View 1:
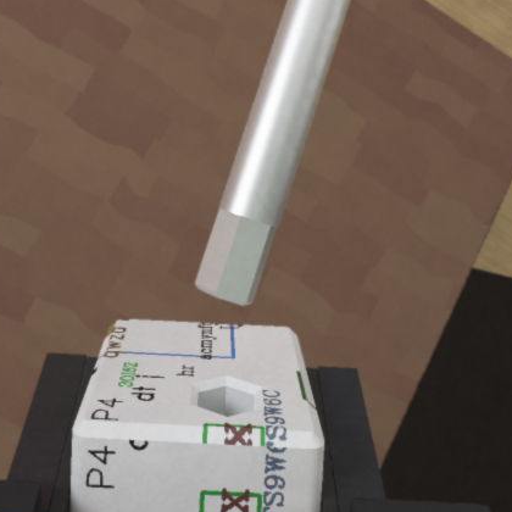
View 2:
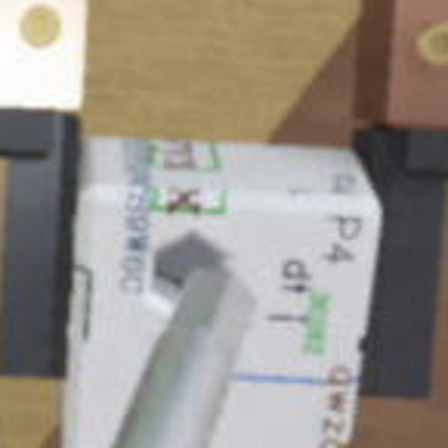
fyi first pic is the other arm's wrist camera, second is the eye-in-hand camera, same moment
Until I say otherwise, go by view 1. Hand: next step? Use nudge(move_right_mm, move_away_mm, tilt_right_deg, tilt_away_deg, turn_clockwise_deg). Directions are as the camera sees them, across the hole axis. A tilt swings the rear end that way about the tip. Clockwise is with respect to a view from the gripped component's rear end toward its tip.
nudge(1.1, 4.6, -16, -14, -18)

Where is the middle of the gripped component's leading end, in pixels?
(222, 296)

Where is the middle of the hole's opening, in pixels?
(227, 395)

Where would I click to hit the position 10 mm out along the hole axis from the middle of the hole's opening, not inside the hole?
(230, 320)

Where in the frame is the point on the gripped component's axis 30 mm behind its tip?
(296, 69)

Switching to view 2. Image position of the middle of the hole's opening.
(189, 278)

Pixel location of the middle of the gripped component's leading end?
(218, 296)

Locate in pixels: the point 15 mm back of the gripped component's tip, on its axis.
(180, 393)

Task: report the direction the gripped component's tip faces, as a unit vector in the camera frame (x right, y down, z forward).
[0.36, -0.58, 0.73]

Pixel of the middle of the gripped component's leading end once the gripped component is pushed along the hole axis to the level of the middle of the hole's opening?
(205, 237)

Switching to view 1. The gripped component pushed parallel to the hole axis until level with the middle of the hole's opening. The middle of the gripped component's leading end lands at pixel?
(217, 412)
